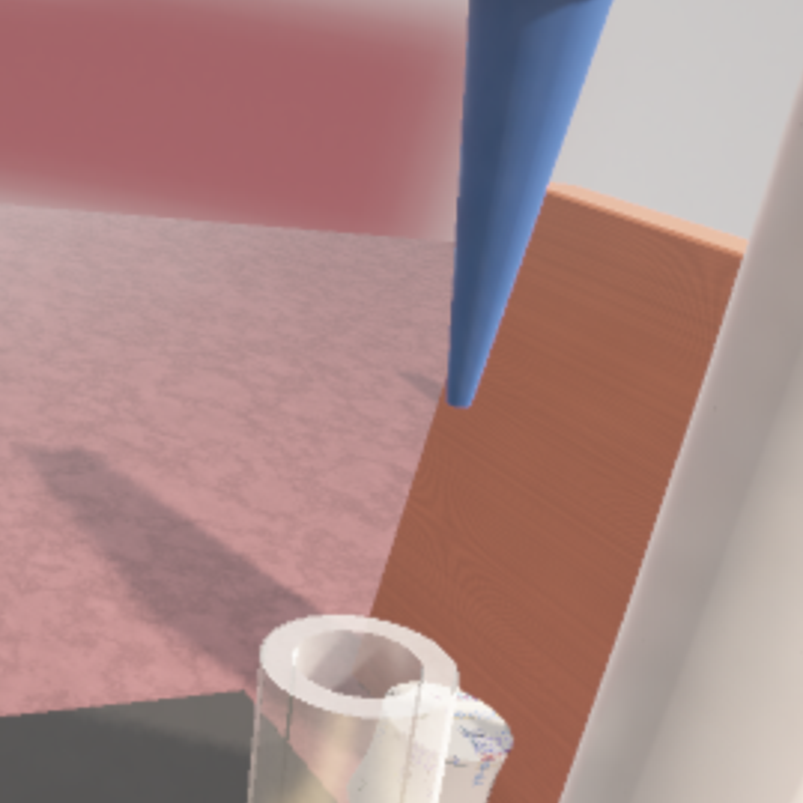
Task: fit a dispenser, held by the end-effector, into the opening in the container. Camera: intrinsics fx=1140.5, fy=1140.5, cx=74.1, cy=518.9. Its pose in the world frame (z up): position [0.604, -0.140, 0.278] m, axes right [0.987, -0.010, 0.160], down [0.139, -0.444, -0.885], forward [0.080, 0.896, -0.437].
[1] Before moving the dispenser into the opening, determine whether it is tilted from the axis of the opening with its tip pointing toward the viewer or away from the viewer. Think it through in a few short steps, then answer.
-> If it were straight, the dispenser would be seen about 72° from end-on
It's seen about 66° from end-on
Its tail end leans 72 - 66 = 6° toward the viewer, so its tip points away from the viewer
Final answer: Away
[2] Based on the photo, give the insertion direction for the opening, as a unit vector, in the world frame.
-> [0.15, -0.03, -0.99]
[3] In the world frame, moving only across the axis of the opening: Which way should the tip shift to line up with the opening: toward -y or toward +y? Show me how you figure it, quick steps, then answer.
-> Move to the right ≈ -5.2 mm, along [0.94, -0.32, 0.15]
Move away from the viewer ≈ 3.0 mm, along [0.32, 0.95, 0.02]
y: -5.2 × -0.32 + 3.0 × 0.95 = 4.5 mm
Final answer: +y
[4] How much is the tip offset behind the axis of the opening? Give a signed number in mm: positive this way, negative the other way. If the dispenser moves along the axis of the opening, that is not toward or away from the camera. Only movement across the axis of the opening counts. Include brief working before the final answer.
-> Tip at (458, 402), opening at (358, 662)
Gap along the axis ≈ 27.5 mm
Pushed straight in, it lands at (413, 689)
Its miss has a component of 16.8 px toward the viewer
Scale that way ≈ 5.58 px/mm
Offset = 16.8 / 5.58 = 3.0 mm
Final answer: -3.0
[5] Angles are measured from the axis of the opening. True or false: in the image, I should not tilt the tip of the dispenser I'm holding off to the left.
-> True
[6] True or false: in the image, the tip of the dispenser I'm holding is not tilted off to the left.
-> False
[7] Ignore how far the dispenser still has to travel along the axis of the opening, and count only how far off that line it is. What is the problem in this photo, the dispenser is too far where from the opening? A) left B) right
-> B
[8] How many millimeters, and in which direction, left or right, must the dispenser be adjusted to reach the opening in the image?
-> 5.2 mm, left
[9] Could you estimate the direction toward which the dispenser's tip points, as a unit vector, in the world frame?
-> [0.16, 0.09, -0.98]
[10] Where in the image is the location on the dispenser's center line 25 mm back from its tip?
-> (523, 77)
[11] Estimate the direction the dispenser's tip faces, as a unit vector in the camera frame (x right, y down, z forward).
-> [-0.01, 0.85, 0.53]
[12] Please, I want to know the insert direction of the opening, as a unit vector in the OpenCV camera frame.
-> [-0.01, 0.91, 0.42]
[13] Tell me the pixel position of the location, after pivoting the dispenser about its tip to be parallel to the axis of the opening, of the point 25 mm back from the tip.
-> (509, 72)
